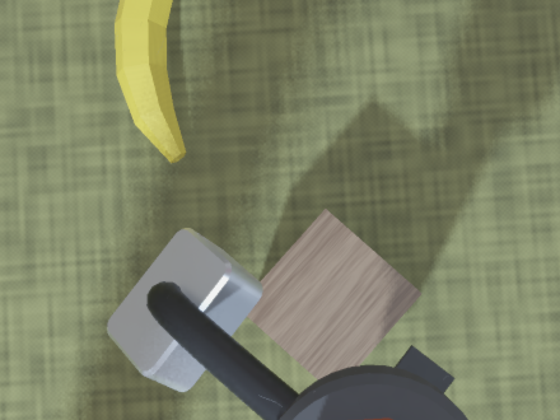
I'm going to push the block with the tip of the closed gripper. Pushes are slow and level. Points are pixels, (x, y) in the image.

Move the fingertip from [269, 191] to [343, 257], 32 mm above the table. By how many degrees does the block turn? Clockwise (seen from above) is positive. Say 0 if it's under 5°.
16
